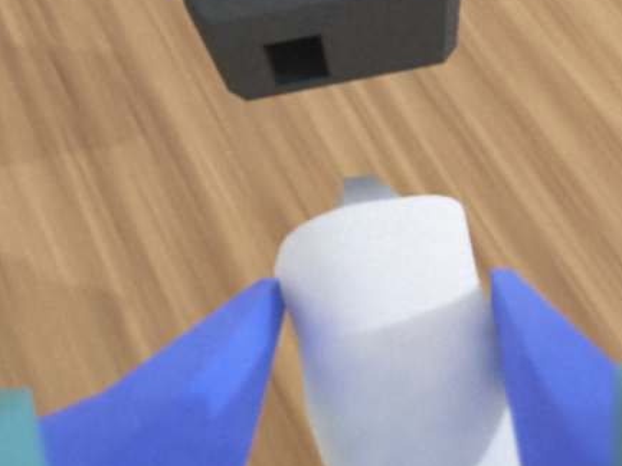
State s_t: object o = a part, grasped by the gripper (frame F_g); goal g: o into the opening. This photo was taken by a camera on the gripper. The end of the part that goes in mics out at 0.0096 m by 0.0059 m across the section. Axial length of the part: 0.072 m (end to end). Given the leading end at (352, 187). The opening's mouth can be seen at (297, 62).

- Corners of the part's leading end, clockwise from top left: (343, 177), (371, 174), (361, 197), (334, 200)
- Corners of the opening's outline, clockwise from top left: (261, 45), (319, 35), (329, 78), (277, 88)
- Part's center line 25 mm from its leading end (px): (416, 418)
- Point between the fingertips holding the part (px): (387, 289)
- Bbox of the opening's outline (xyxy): [261, 35, 329, 88]
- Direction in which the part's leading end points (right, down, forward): [-0.28, -0.88, 0.37]
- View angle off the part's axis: 64 degrees
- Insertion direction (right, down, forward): [-0.22, -0.94, 0.27]
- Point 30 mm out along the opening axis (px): (349, 326)
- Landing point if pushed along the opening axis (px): (325, 57)

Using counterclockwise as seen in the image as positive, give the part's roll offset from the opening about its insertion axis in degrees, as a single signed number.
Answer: -18

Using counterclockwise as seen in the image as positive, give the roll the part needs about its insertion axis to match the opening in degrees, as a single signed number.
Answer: 18

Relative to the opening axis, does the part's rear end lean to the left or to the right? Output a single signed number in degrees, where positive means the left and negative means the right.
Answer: -3

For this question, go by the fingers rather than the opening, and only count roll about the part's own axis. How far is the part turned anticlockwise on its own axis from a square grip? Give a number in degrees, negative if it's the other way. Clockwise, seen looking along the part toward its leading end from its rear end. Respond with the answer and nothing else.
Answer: -17

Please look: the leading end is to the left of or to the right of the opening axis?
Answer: Right

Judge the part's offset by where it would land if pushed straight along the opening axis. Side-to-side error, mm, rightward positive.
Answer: 3 mm

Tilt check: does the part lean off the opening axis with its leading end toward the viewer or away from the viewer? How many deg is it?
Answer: Away, 7 degrees
